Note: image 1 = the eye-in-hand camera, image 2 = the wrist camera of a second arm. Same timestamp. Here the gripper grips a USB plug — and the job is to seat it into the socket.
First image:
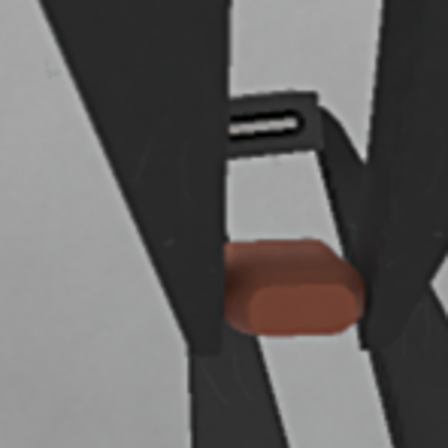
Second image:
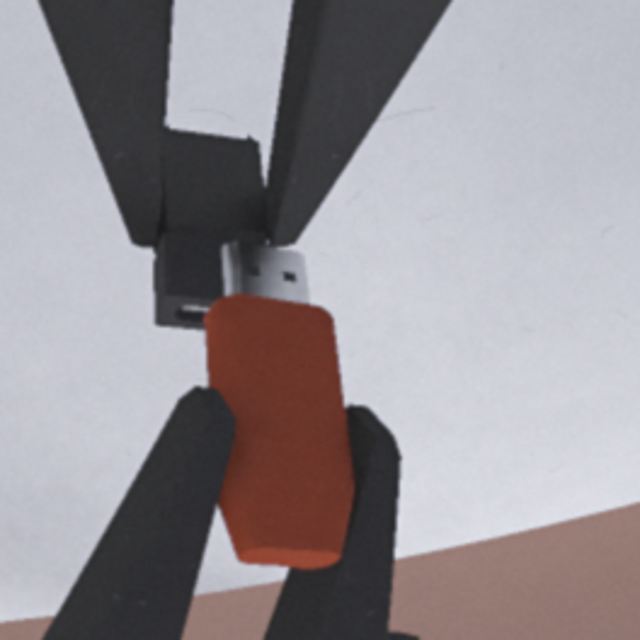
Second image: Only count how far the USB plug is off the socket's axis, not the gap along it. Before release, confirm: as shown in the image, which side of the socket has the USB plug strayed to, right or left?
Right
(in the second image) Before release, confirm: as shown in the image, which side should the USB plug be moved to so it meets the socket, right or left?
Left
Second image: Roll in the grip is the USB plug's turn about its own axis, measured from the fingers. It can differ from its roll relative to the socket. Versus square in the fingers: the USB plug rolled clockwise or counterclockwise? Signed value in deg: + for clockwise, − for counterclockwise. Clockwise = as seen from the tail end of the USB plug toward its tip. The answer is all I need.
0
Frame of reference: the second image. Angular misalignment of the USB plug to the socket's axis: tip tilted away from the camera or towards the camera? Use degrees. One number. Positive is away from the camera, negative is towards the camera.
0
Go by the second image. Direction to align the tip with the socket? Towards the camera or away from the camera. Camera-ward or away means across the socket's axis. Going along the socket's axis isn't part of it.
away
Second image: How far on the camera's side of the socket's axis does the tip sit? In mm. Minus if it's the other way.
12.3
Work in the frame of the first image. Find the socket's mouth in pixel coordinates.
[263, 126]
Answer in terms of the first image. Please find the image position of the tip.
[266, 258]
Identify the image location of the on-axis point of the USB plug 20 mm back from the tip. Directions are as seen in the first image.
[288, 290]
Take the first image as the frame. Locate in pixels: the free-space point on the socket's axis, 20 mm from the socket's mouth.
[284, 134]
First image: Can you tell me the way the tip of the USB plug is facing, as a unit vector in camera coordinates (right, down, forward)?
[-0.01, -0.20, 0.98]
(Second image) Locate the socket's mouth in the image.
[215, 316]
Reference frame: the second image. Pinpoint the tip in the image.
[263, 252]
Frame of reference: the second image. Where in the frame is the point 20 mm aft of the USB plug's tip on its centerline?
[280, 445]
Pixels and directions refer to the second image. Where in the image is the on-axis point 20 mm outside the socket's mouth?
[224, 494]
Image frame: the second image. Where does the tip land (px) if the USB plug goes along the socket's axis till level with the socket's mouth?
[262, 244]
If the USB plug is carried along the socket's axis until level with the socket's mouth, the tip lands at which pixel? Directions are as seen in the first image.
[266, 257]
